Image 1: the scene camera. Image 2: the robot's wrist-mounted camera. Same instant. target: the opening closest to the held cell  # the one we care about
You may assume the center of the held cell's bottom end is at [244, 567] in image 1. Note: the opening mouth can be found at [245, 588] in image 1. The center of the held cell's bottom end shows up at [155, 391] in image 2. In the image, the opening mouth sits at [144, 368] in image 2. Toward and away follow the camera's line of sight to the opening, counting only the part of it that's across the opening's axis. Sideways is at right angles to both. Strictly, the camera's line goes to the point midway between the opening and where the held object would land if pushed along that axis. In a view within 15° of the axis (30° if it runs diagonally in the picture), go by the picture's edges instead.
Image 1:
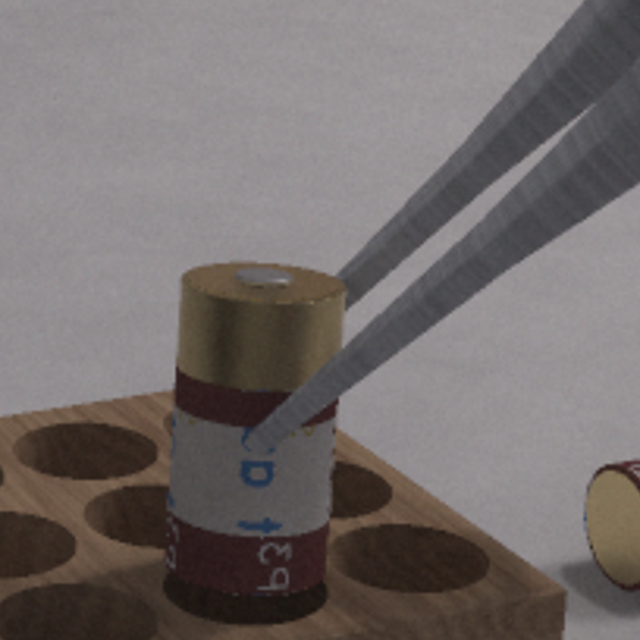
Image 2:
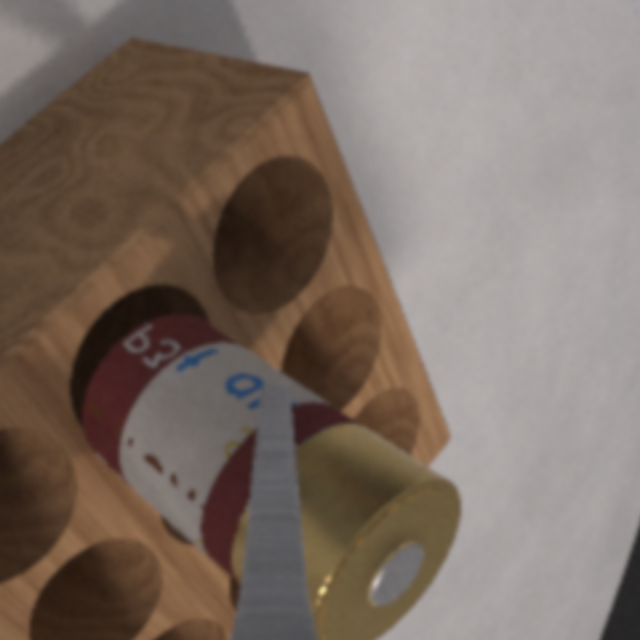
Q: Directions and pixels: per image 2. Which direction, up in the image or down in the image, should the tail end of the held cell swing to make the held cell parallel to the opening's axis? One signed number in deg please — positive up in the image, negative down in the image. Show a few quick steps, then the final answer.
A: Tip at [155, 391]
50 mm back along its center line: [341, 534]
If it were straight, that would be at [349, 508]
The difference has a component of 27.2 px down in the image
At about 6.3 px/mm, that's 27.2 / 6.3 = 4.3 mm
Its tail end leans asin(4.3 / 50) = 5° that way, so its tip points up in the image
=> 5
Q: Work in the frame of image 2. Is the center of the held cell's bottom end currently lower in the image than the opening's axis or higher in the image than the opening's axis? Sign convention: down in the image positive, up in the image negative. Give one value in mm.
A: 2.8
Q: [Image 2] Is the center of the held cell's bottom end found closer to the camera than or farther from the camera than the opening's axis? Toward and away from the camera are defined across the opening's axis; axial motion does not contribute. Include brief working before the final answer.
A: Image 2: tip at [155, 391], opening at [144, 368]
Image 1: tip at [244, 567], opening at [245, 588]
Let g be the gap along the axis, d the offset away from image 2's camera, and s the offset downward in image 2
s ≈ 2.8 mm
In image 2 it looks 4.0 mm out along the axis: 0.69 g + 0.72 d - 0.01 s = 4.0
In image 1 it looks -0.3 mm across the axis (right is positive): -0.73 d + 0.68 s = -0.3
Solving: g = 2.7 mm, d = 3.0 mm
=> Farther
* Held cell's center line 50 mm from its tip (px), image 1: [260, 333]
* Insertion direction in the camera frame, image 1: [0.00, 0.94, 0.33]
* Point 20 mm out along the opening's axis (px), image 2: [212, 409]
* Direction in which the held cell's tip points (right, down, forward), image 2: [-0.66, -0.29, 0.70]
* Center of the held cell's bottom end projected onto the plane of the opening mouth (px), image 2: [146, 386]
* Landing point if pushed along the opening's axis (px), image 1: [244, 579]
